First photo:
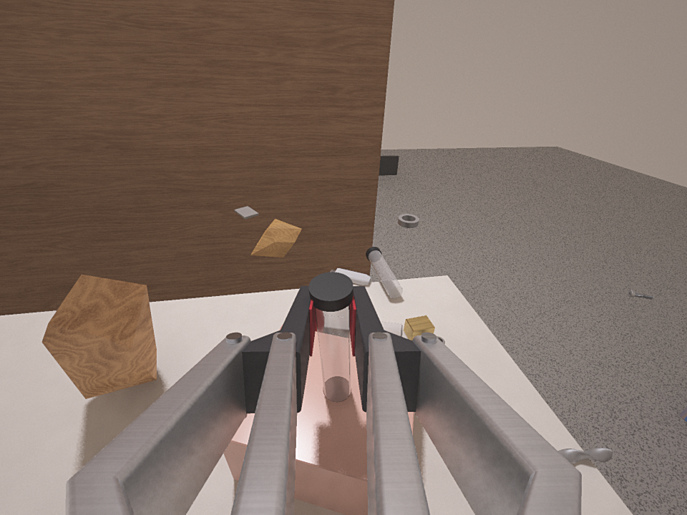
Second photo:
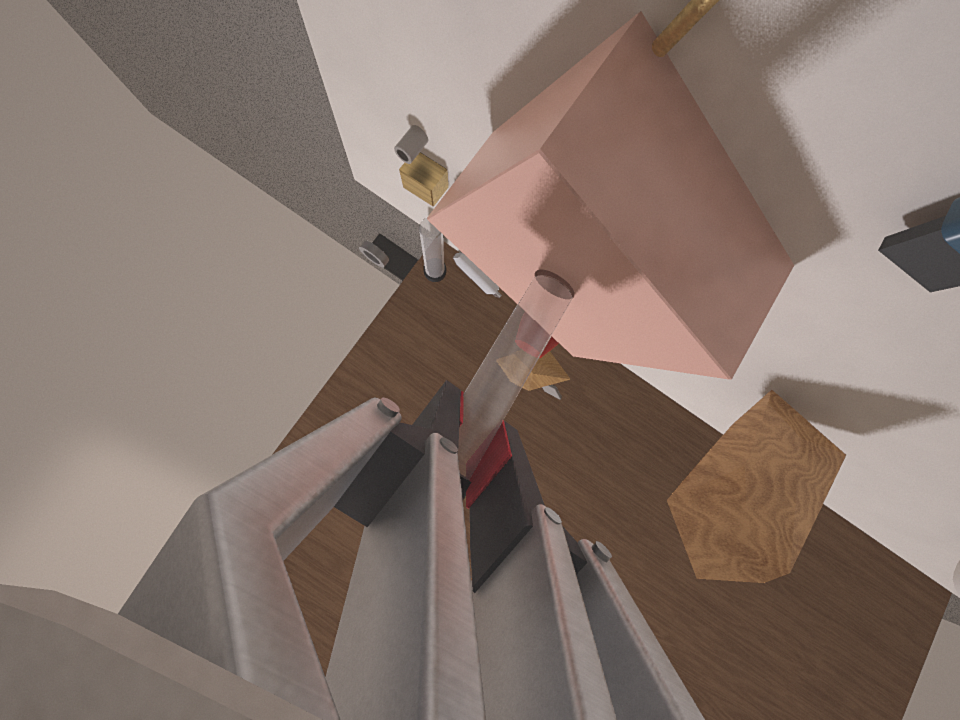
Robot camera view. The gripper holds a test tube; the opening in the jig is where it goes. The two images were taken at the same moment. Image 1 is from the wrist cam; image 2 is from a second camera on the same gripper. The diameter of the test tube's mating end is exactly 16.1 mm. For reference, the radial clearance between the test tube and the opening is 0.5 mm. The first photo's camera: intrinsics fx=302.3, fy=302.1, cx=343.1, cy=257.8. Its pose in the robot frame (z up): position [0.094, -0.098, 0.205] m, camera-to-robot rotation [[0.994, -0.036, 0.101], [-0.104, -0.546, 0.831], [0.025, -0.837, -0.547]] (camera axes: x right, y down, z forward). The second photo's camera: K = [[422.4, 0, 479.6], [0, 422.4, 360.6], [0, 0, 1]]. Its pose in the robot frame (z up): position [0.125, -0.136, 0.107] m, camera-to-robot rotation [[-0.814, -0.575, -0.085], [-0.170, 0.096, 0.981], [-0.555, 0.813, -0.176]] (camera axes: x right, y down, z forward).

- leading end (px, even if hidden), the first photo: (337, 389)
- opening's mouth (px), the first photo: (337, 388)
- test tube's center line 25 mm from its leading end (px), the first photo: (335, 363)
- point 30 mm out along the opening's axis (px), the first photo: (338, 355)
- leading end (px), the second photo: (553, 287)
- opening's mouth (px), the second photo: (554, 284)
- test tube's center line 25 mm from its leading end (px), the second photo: (519, 344)
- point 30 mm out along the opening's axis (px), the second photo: (510, 350)
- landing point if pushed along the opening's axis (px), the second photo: (556, 283)
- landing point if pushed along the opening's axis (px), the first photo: (337, 391)
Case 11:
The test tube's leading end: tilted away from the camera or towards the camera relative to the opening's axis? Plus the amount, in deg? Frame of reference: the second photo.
1° away
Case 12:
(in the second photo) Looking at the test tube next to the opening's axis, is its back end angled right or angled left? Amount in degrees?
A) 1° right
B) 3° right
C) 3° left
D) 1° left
B
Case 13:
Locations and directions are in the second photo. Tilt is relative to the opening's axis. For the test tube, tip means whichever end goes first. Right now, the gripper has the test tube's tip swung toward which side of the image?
Left
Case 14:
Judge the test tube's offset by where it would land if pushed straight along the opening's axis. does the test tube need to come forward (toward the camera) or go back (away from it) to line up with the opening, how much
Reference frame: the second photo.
back, 2.0 mm
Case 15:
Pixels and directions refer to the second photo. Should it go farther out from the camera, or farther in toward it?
Farther out from the camera, 2.0 mm.
